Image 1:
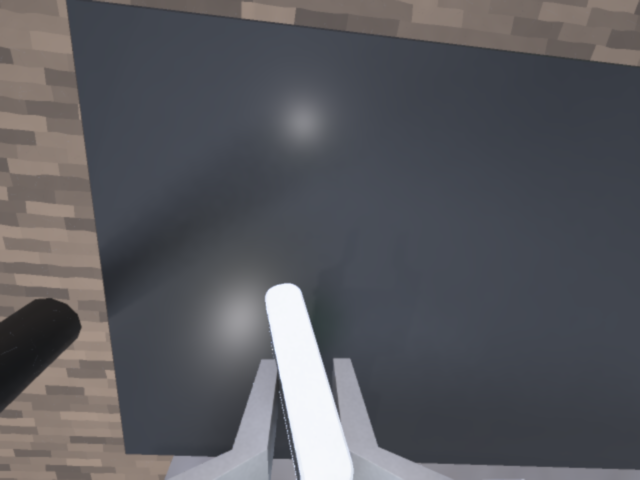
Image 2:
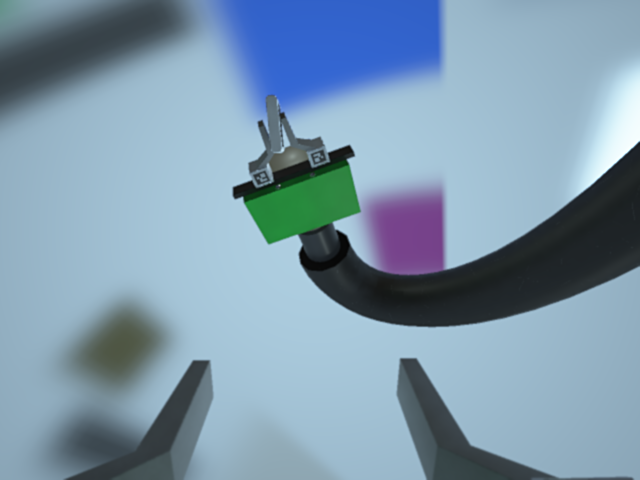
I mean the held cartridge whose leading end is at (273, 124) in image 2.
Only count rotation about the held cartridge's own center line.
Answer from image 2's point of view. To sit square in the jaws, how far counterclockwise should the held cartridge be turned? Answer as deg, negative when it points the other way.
15
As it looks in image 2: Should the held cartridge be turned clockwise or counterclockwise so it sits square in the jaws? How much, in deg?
Counterclockwise, 15°
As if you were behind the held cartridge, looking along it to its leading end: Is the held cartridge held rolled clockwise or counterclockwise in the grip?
Counterclockwise
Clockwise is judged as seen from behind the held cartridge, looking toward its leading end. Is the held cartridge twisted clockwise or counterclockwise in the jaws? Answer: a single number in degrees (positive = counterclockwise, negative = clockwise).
15
